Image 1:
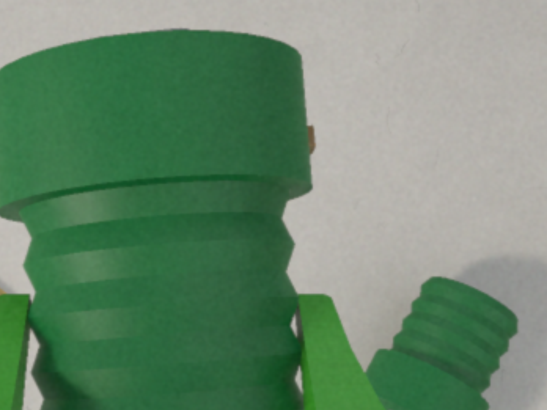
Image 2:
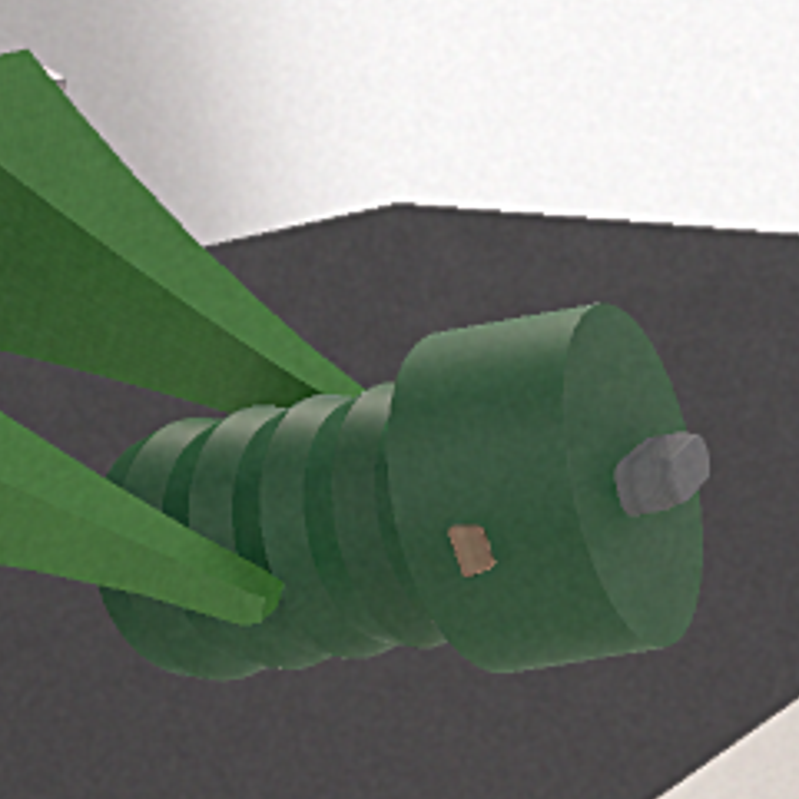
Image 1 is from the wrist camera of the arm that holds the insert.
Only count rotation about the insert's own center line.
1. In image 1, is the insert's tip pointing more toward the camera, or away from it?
Away
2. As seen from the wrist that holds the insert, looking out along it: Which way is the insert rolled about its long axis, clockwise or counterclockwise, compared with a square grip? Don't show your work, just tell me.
Counterclockwise
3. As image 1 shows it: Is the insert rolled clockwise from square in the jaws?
No
